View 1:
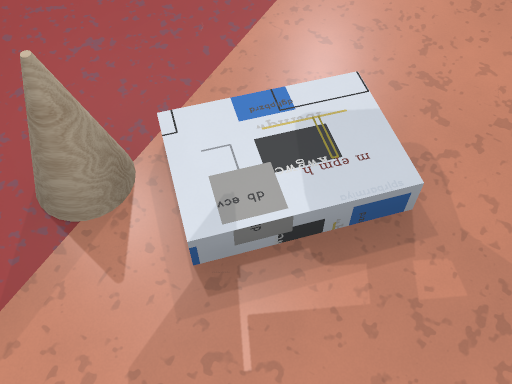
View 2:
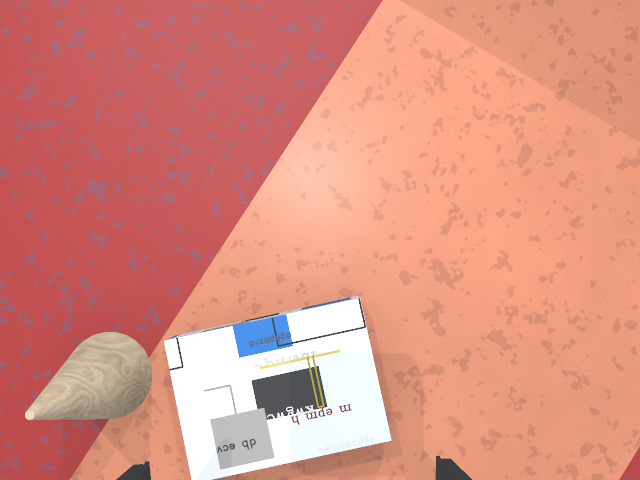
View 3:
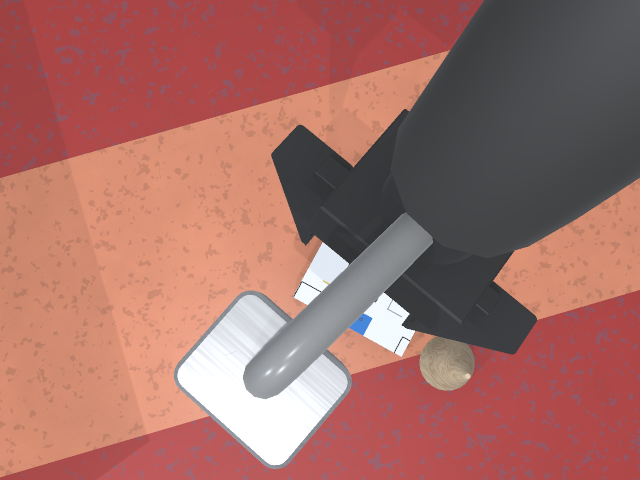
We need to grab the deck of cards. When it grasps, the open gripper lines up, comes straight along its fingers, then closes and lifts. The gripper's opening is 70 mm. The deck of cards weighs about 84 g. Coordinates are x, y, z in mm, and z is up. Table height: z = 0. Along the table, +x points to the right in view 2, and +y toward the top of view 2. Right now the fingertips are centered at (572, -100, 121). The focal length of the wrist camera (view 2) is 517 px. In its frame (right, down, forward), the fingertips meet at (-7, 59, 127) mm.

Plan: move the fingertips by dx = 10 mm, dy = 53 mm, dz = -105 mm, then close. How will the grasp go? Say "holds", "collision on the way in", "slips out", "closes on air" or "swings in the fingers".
closes on air
